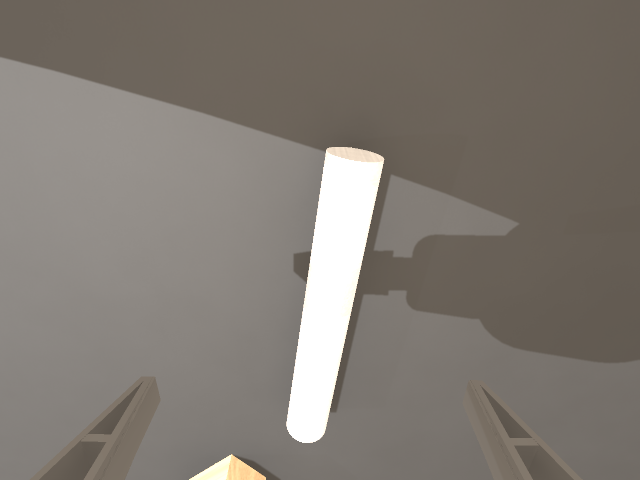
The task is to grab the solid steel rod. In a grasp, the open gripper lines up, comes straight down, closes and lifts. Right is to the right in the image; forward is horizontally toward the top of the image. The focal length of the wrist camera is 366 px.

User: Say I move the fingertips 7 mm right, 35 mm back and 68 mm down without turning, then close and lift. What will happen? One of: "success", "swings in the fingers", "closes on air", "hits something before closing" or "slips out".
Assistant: success

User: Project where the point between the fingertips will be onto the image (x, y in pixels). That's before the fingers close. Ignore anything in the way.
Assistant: (329, 328)

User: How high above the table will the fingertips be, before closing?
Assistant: 10 mm

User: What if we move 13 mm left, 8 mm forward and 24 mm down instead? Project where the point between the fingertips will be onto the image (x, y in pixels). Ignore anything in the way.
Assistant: (274, 311)

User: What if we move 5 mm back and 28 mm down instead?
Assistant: (313, 334)
